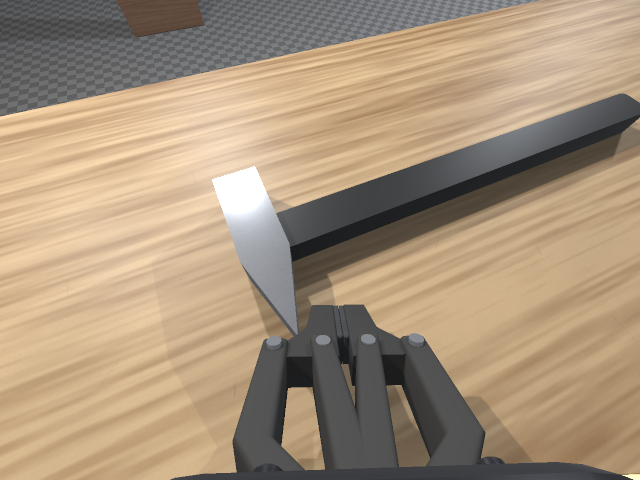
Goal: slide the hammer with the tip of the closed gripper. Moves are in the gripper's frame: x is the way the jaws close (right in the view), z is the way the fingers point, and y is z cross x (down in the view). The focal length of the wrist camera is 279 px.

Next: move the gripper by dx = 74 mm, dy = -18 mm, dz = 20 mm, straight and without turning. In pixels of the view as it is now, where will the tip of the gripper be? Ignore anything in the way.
[495, 254]

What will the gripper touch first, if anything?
Nothing

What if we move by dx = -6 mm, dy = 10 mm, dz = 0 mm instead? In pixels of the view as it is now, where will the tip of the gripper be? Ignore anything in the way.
[321, 338]
